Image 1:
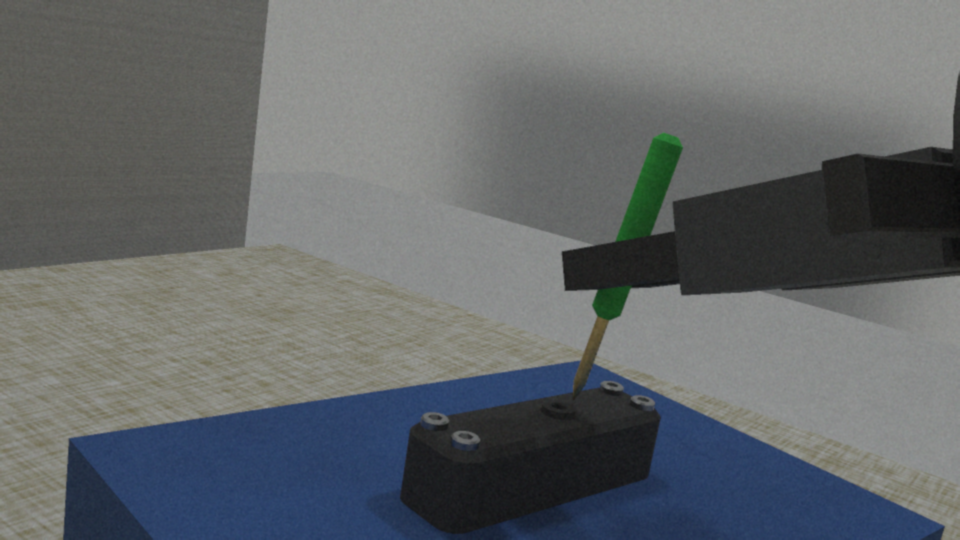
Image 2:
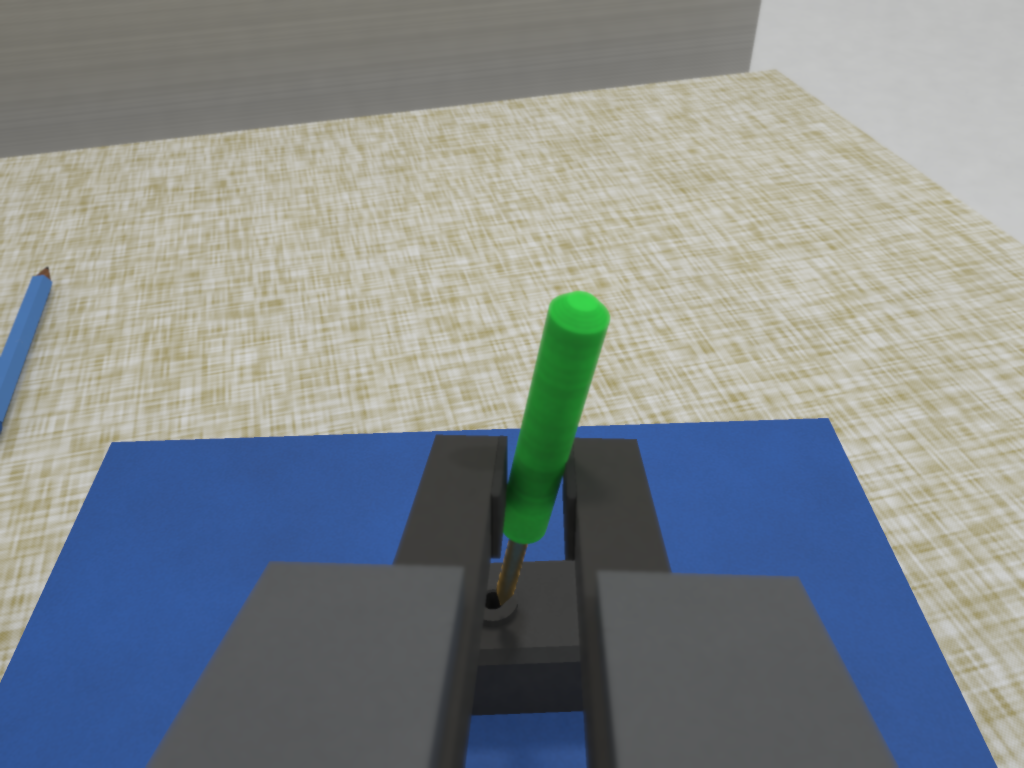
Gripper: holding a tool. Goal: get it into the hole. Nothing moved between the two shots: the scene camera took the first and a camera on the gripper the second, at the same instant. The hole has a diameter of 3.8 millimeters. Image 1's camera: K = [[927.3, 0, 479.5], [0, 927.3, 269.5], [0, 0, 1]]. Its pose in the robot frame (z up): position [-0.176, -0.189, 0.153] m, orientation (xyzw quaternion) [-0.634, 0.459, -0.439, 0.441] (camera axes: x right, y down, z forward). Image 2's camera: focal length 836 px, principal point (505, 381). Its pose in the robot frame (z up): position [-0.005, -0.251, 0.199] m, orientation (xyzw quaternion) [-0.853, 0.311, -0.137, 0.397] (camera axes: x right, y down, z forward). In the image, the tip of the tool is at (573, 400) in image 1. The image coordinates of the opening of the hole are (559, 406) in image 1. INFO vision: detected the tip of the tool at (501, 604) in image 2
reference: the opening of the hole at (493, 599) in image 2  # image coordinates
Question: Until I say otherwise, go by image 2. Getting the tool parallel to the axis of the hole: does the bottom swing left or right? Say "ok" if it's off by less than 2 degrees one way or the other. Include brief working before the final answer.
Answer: Bottom at (501, 604)
50 mm back along its center line: (551, 416)
If it were straight, that would be at (495, 394)
The difference has a component of 54.8 px right
At about 7.18 px/mm, that's 54.8 / 7.18 = 7.6 mm
Its back end leans asin(7.6 / 50) = 9° that way, so its bottom points left
So: Right
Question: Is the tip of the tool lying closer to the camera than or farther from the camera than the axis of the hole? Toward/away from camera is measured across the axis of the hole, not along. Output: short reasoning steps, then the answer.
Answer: Image 2: bottom at (501, 604), hole at (493, 599)
Image 1: bottom at (573, 400), hole at (559, 406)
Let g be the gap along the axis, d the offset away from image 2's camera, and s the offset to the right in image 2
s ≈ 1.5 mm
In image 2 it looks -0.9 mm out along the axis: 0.57 g + 0.82 d - 0.01 s = -0.9
In image 1 it looks 2.2 mm out along the axis: 0.94 g + 0.23 d + 0.27 s = 2.2
Solving: g = 2.6 mm, d = -2.9 mm
So: Closer
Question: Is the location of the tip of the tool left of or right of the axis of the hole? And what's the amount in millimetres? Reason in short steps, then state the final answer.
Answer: Bottom at (501, 604), hole at (493, 599)
Gap along the axis ≈ 2.6 mm
Pushed straight in, it lands at (501, 612)
Its miss has a component of 8.3 px right
Scale that way ≈ 5.47 px/mm
Offset = 8.3 / 5.47 = 1.5 mm
So: 1.5 mm right
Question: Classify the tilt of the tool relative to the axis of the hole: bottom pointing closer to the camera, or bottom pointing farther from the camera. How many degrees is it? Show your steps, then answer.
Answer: If it were straight, the tool would be seen about 35° from end-on
It's seen about 31° from end-on
Its back end leans 35 - 31 = 4° closer to the camera, so its bottom points farther from the camera
So: 4 degrees farther
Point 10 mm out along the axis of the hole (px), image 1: (565, 369)
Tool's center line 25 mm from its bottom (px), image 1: (606, 309)
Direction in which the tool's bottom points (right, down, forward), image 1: [-0.32, 0.93, 0.18]
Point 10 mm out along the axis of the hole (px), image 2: (491, 565)
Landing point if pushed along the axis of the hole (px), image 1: (571, 409)
